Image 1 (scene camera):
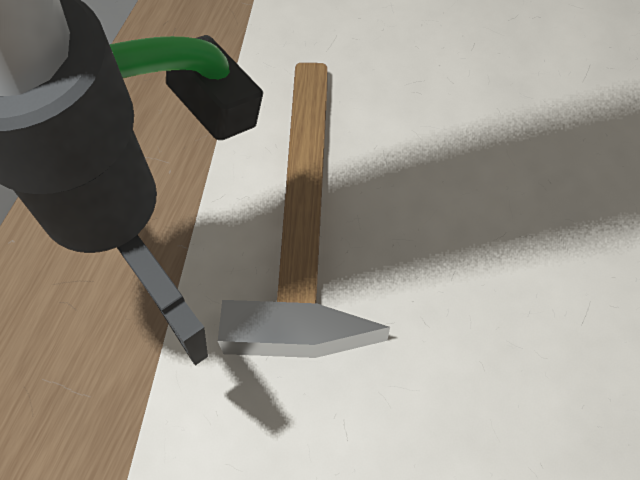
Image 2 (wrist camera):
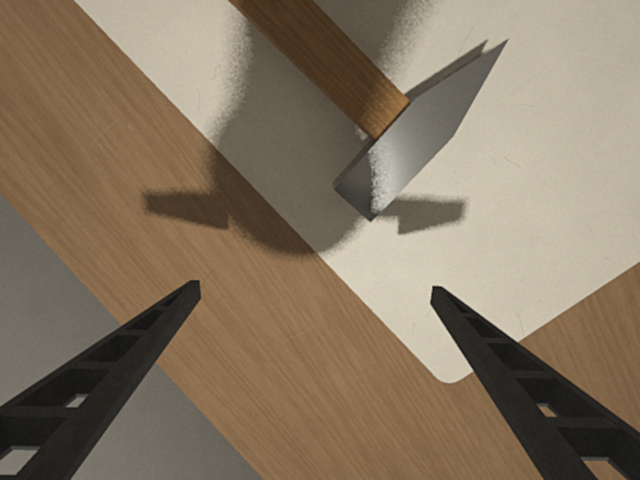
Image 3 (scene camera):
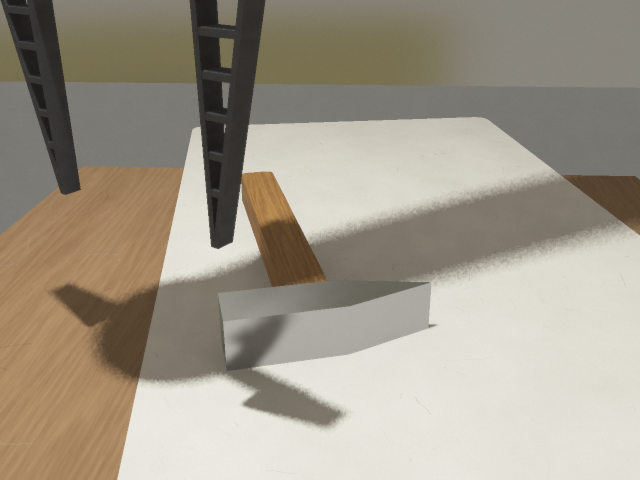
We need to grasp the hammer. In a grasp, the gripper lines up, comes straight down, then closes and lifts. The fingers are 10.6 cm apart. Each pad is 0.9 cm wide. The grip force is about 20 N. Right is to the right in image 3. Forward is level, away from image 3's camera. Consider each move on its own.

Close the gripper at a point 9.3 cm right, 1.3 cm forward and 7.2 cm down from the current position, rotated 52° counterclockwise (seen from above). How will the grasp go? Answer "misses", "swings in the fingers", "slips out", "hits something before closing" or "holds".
hits something before closing

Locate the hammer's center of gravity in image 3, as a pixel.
[304, 309]

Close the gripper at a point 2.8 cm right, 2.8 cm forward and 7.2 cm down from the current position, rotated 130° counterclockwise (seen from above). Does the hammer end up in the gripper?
No.

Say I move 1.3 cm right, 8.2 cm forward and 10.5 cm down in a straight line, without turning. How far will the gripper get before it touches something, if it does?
About 7.3 cm
